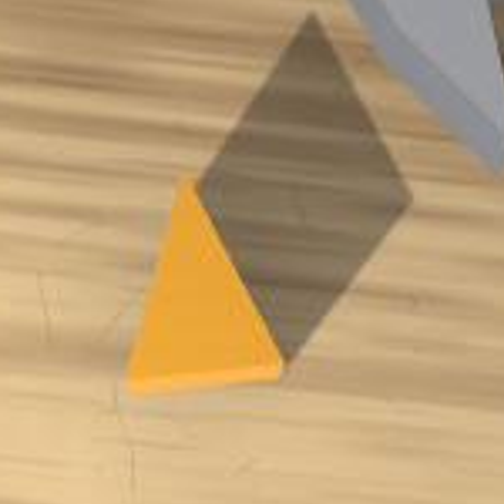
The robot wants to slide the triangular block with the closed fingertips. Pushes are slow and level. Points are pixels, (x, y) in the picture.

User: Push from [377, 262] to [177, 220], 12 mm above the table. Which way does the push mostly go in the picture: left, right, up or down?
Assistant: left

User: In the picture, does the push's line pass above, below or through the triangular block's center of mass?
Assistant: Above it

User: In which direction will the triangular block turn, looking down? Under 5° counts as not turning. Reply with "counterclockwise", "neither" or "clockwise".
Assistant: counterclockwise
